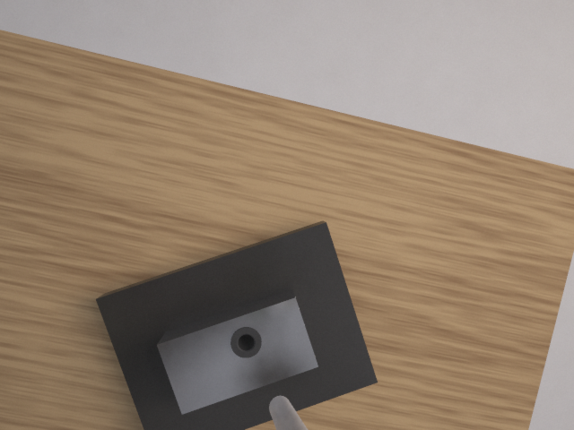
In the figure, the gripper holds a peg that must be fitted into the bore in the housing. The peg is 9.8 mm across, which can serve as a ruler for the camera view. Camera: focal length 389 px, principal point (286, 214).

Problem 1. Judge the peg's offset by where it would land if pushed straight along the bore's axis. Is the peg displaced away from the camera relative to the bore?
Yes
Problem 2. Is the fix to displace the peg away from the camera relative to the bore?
No
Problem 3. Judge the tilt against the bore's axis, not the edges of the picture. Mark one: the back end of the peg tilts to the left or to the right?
right
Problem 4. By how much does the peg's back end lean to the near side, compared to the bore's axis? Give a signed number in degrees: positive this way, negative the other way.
18
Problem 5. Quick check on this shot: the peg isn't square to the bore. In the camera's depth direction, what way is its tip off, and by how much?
Away from the camera, 18°
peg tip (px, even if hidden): (279, 407)
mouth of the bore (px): (246, 343)
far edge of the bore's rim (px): (246, 351)
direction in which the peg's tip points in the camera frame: [-0.12, 0.26, 0.96]
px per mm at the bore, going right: 1.6
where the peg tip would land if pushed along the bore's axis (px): (274, 347)
